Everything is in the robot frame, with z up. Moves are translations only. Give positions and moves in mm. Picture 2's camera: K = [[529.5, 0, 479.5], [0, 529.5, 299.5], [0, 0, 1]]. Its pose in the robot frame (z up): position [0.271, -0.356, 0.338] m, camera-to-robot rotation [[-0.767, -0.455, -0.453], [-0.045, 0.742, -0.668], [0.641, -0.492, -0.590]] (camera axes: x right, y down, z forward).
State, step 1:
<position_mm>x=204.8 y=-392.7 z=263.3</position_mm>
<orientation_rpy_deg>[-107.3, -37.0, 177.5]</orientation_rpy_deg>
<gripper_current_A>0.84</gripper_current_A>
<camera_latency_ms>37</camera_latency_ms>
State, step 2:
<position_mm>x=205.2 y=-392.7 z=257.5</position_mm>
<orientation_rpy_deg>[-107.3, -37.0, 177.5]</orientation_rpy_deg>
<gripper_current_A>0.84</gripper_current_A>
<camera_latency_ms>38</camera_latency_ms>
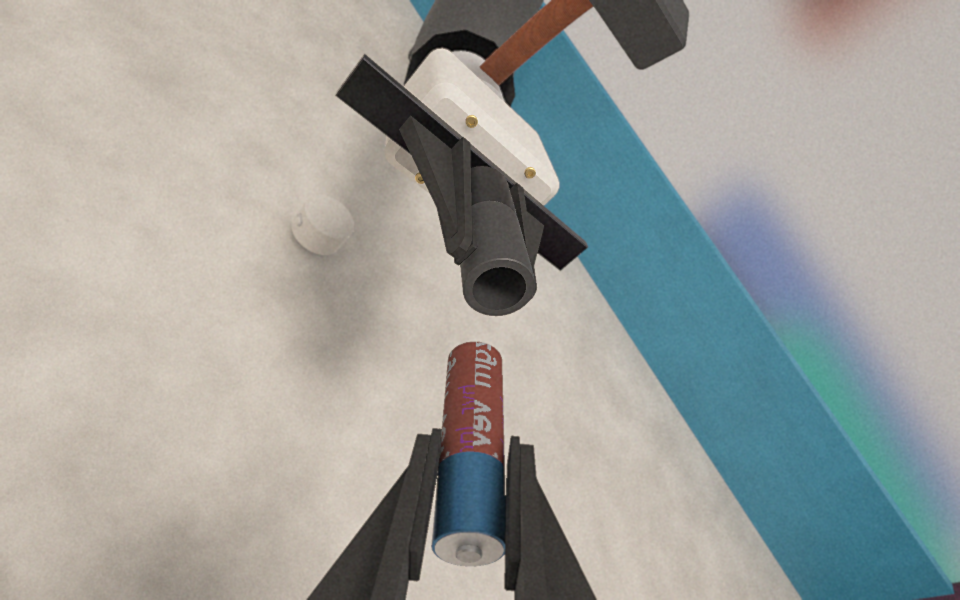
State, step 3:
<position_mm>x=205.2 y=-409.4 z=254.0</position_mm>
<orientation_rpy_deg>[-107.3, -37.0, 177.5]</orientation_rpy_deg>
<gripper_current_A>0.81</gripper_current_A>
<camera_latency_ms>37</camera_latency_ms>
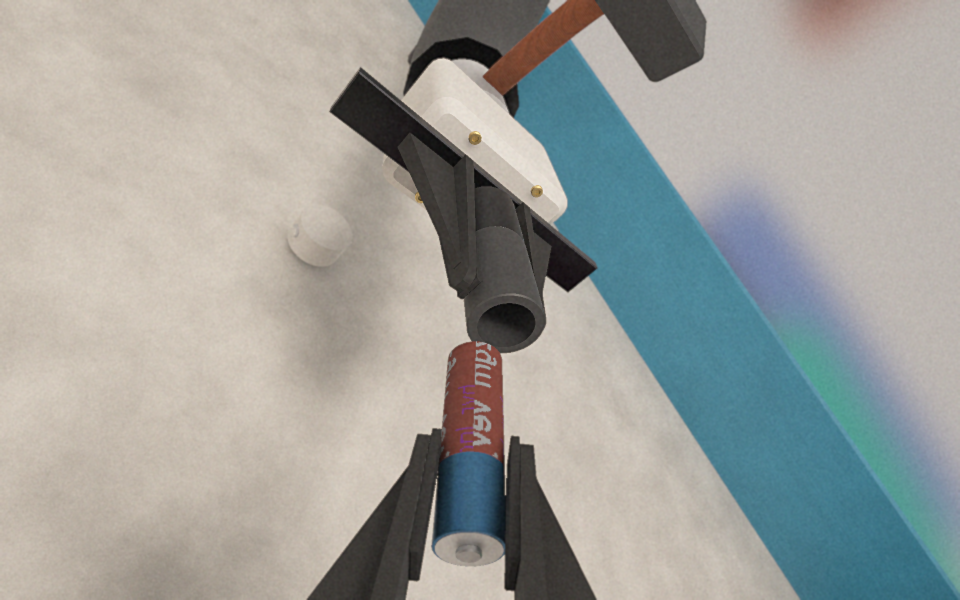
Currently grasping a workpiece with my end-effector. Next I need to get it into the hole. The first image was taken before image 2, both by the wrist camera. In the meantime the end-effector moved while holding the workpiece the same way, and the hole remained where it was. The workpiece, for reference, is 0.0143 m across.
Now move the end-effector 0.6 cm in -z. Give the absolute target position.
x=205.2 y=-409.4 z=248.0
